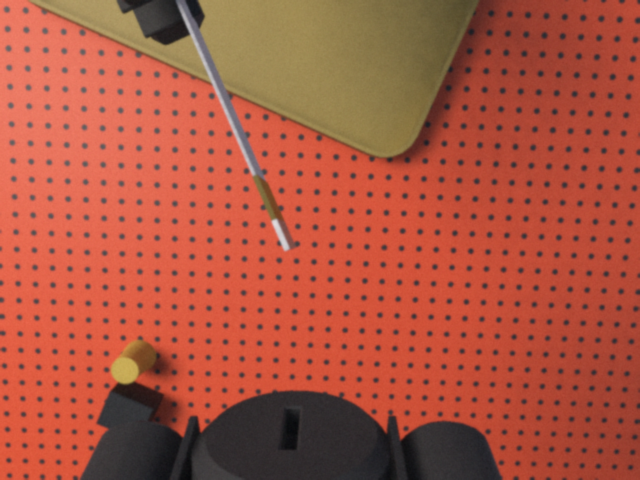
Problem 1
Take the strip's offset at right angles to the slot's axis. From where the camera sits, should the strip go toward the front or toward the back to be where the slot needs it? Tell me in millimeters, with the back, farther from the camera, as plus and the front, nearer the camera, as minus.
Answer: -4.5 mm
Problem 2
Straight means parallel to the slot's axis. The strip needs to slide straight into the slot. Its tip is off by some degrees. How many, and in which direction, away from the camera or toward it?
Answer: 10 degrees, toward the camera.
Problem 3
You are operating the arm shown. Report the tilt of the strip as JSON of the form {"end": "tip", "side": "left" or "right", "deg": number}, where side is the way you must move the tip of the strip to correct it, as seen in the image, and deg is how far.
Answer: {"end": "tip", "side": "left", "deg": 23}
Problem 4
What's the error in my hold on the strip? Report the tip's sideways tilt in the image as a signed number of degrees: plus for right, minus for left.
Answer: 23°
